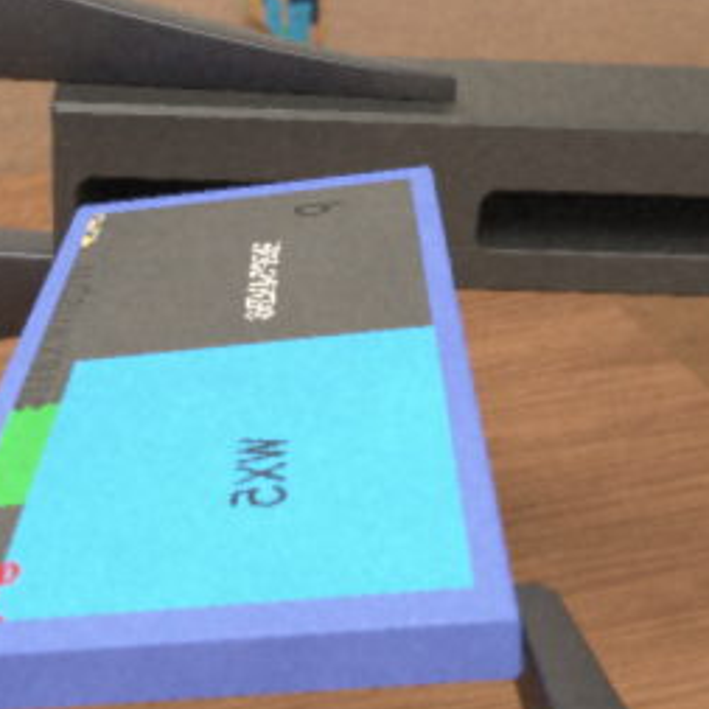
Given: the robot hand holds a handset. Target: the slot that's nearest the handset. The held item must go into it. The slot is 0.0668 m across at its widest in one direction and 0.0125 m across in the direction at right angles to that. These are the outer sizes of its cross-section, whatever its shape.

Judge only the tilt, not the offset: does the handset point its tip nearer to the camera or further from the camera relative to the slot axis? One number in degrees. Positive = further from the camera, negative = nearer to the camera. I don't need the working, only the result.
1

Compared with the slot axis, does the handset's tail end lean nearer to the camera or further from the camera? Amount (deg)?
nearer, 1°
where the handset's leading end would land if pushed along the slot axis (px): x=246, y=148
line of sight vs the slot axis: 21°

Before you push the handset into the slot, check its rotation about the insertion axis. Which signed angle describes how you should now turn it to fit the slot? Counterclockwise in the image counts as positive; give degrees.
-11°

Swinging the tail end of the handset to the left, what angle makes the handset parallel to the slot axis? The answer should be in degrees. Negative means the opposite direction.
-5

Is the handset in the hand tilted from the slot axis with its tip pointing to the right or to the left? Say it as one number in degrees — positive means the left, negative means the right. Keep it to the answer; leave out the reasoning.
-5

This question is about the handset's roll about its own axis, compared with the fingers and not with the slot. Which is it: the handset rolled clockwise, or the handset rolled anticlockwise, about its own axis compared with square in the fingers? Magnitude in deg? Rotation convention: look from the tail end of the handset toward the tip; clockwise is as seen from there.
anticlockwise, 8°
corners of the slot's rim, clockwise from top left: x=77, y=177, x=416, y=188, x=409, y=247, x=77, y=237
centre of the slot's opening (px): x=245, y=213

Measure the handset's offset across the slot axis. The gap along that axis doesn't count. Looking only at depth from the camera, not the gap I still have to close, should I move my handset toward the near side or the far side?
Toward the far side.
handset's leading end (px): x=253, y=207
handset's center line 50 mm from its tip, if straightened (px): x=267, y=329
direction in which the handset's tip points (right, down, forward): [0.09, -0.49, 0.87]
